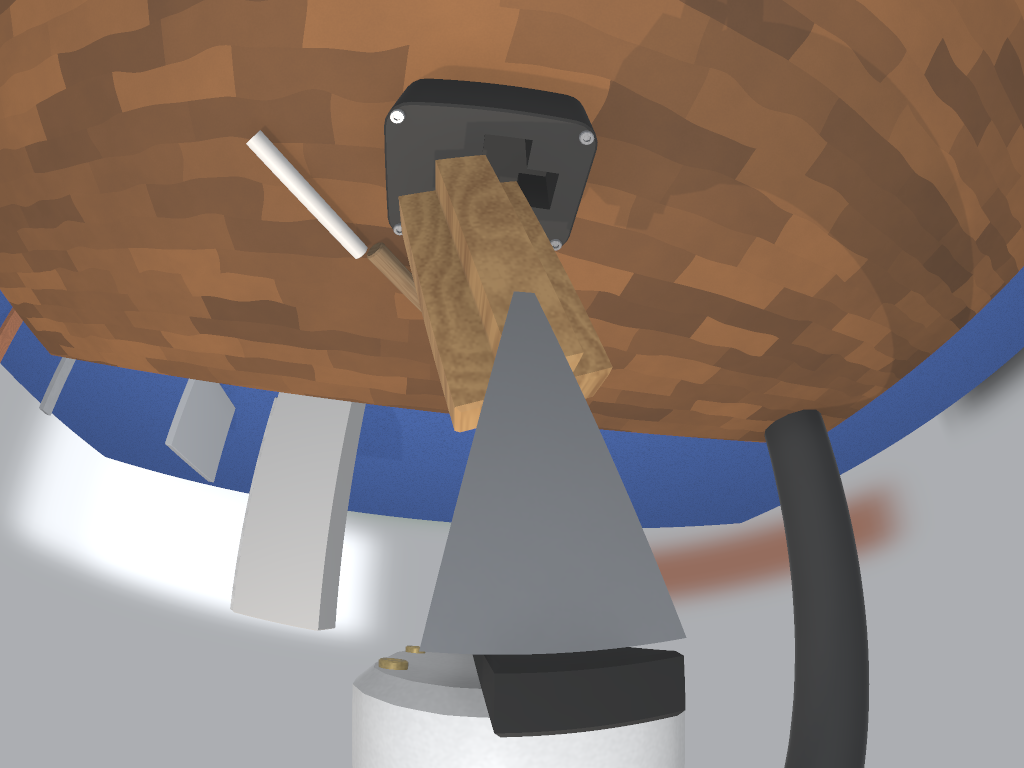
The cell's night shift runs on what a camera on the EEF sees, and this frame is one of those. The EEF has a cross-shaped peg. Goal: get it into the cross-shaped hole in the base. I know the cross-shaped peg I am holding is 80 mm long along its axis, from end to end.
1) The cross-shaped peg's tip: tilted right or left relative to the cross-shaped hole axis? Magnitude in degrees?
19° left

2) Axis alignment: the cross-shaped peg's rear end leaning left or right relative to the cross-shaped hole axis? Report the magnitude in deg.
19° right

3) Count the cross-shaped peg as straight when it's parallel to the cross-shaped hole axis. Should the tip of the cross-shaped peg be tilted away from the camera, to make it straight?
Yes

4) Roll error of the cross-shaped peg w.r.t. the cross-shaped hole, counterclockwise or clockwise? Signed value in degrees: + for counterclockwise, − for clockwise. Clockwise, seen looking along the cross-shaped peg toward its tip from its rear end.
+2

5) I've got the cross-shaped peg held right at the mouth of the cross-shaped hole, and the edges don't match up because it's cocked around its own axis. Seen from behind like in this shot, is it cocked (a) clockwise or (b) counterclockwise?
b
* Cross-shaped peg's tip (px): (457, 203)
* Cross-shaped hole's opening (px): (501, 184)
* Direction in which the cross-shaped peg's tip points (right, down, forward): [-0.32, -0.87, 0.38]
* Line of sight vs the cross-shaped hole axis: 30°
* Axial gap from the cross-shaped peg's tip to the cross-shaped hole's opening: 18 mm
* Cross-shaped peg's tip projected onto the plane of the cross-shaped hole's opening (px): (461, 179)
